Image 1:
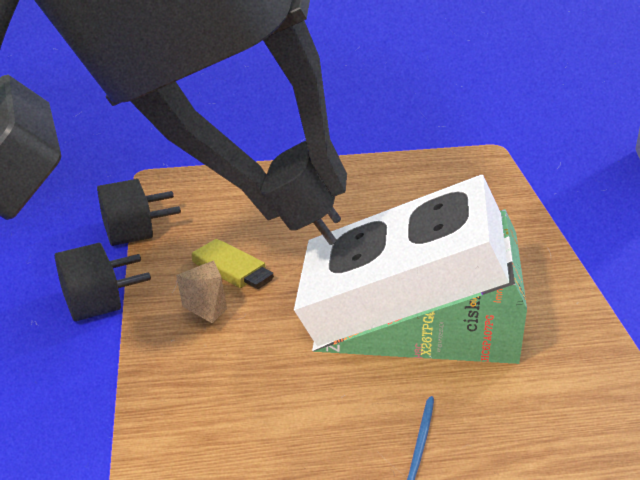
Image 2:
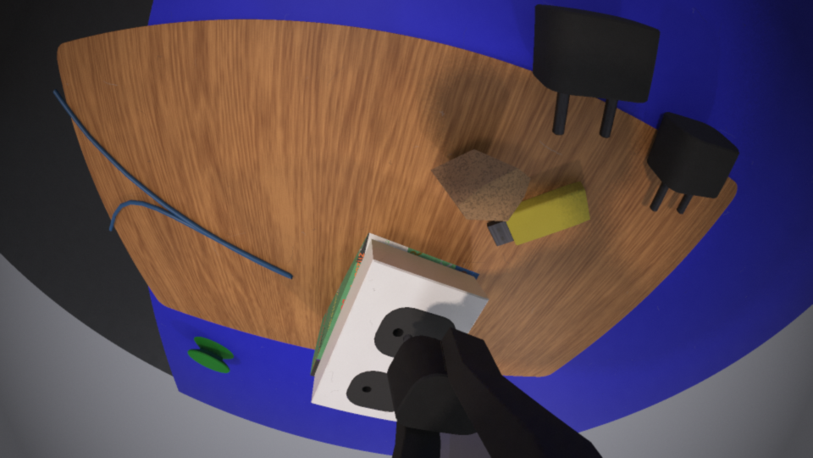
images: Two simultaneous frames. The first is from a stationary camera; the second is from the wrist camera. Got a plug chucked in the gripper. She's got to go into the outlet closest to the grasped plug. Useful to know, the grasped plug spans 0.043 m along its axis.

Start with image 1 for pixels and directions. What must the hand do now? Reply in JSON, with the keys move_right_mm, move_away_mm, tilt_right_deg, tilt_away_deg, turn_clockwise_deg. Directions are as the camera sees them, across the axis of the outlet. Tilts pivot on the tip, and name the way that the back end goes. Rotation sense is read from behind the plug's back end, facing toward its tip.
{"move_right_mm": 5.8, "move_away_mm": -2.4, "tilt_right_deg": 6, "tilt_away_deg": -2, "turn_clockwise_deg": -2}
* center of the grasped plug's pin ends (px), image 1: (335, 231)
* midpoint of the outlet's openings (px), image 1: (357, 246)
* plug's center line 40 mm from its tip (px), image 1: (290, 170)
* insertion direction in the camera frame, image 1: [0.46, 0.77, 0.45]
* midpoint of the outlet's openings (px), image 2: (415, 337)
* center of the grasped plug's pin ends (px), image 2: (426, 343)
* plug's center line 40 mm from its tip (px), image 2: (451, 403)
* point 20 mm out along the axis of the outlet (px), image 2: (422, 364)
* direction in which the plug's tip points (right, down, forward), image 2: [-0.16, -0.24, 0.96]
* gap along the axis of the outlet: 12.1 mm
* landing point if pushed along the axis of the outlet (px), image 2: (421, 328)
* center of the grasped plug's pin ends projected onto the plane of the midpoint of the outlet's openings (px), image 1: (346, 250)

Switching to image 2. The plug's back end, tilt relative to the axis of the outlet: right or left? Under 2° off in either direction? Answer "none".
right

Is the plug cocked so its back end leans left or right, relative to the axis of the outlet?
right
